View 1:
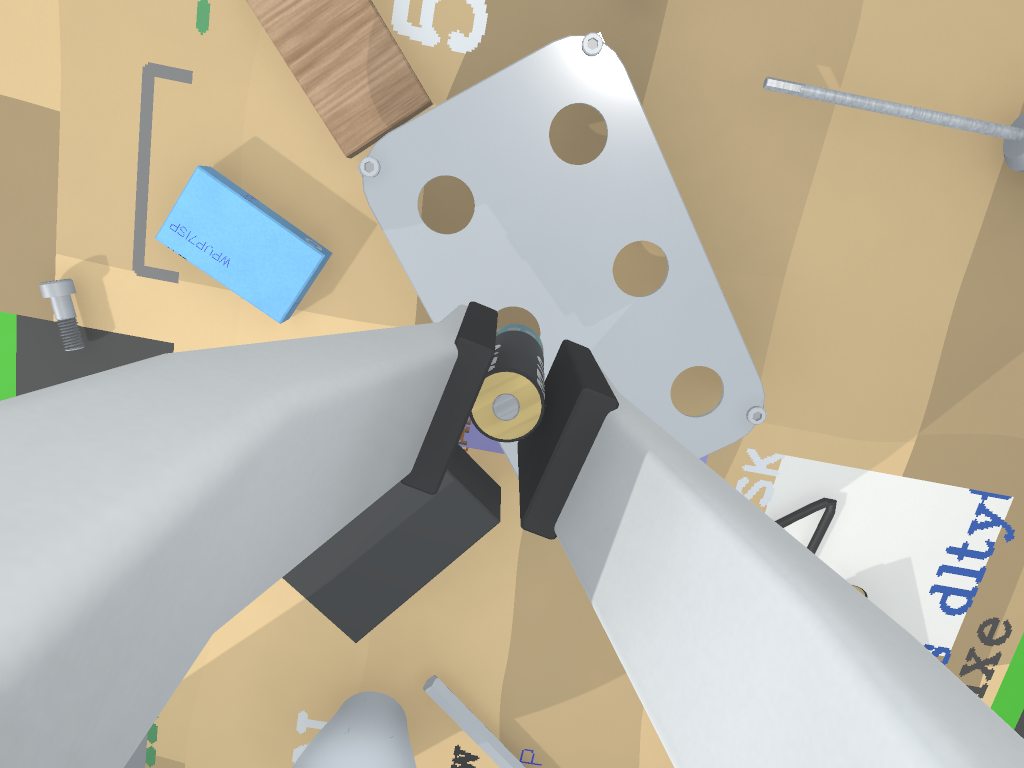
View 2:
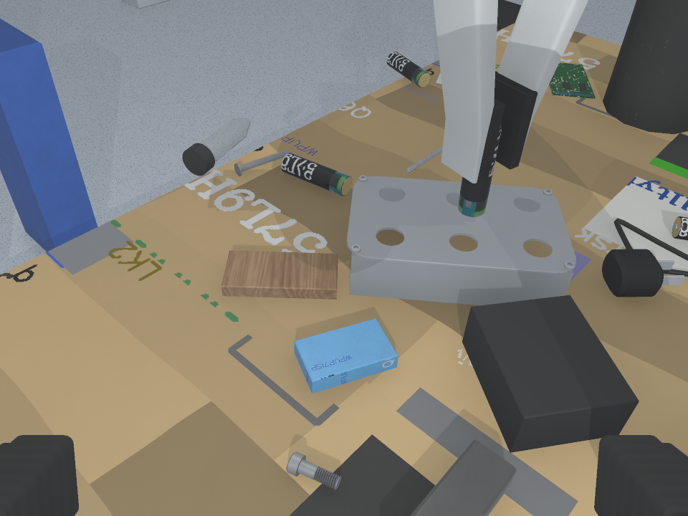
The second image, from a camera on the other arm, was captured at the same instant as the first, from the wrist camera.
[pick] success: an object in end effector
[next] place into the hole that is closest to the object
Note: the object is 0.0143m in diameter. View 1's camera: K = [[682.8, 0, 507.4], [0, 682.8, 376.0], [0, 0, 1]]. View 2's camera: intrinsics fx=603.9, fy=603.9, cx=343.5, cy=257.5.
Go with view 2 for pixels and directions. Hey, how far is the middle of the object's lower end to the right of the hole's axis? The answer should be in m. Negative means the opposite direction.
0.0003
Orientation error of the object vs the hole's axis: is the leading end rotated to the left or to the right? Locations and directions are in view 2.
right
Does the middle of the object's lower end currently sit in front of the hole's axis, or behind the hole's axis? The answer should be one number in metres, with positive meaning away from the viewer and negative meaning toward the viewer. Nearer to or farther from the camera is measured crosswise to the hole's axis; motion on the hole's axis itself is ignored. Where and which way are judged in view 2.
0.0004
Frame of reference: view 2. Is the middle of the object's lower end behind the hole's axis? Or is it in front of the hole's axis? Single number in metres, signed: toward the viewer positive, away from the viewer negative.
-0.0004
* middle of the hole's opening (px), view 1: (512, 333)
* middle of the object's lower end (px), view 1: (515, 351)
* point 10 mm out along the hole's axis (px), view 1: (513, 340)
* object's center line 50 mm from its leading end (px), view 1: (506, 406)
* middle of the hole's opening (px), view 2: (463, 242)
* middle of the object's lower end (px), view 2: (471, 208)
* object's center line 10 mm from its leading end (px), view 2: (474, 193)
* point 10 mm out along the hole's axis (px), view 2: (466, 227)
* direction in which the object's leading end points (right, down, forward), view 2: [0.00, 0.73, 0.69]
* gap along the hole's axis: 0.0224 m
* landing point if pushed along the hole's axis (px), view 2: (464, 241)
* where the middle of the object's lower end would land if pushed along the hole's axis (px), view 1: (514, 334)
